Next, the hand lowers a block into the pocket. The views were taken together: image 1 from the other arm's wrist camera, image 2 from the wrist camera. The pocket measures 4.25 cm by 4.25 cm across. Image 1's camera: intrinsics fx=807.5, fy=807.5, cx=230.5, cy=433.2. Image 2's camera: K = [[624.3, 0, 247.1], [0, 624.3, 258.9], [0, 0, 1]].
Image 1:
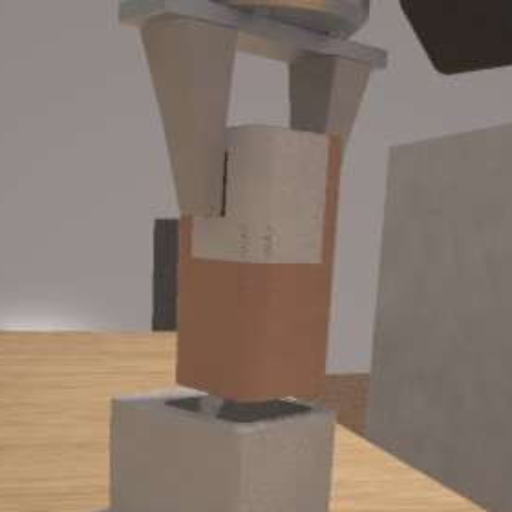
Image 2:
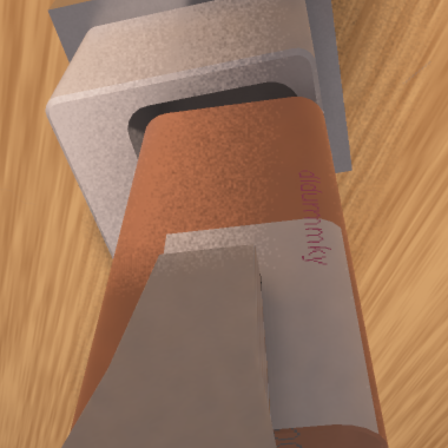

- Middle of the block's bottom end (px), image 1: [249, 386]
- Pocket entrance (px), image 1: [238, 405]
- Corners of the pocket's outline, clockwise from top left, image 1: [155, 402], [235, 390], [320, 408], [241, 424]
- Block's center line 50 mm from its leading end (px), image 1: [257, 243]
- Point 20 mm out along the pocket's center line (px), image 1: [241, 351]
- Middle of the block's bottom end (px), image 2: [242, 182]
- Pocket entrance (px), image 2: [226, 170]
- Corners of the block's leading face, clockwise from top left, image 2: [138, 116], [322, 92], [332, 238], [177, 255]
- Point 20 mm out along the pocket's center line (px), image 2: [223, 216]
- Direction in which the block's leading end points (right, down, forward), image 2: [0.00, -0.65, 0.76]
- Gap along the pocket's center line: 7.7 mm
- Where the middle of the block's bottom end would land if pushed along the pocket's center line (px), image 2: [243, 165]
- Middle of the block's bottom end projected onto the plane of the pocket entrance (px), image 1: [248, 407]
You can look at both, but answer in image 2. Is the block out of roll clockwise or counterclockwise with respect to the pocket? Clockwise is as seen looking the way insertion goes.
Clockwise
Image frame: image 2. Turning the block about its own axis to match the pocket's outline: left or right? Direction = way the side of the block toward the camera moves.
Left
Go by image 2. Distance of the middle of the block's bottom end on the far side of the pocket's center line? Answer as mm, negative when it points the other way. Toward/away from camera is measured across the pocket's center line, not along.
-1.7
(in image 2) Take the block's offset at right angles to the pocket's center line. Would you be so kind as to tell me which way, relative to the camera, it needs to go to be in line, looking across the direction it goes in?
Away from the camera
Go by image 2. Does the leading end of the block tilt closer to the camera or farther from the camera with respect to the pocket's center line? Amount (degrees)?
0°
